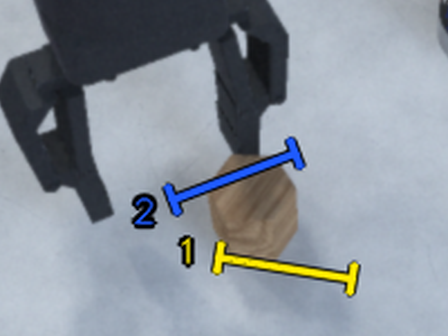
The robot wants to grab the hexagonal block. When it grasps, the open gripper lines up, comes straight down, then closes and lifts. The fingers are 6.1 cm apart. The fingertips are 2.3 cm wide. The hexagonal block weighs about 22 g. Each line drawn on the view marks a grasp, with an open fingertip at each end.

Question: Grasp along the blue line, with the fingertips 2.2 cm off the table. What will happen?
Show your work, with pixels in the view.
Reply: Open fingertips: (172, 199) and (295, 153)
Way in: clear.
The fingers overlap it by 1.3 cm from their tips.
Width at the pads: 3.4 cm
Once gripped, the pads press on it head-on.
Weight: about 22 g
Center of mass: (253, 208), 1.3 cm horizontally from the middle of where it's gripped
The pads can hold that.
Answer: It's held firmly, and lifts cleanly.
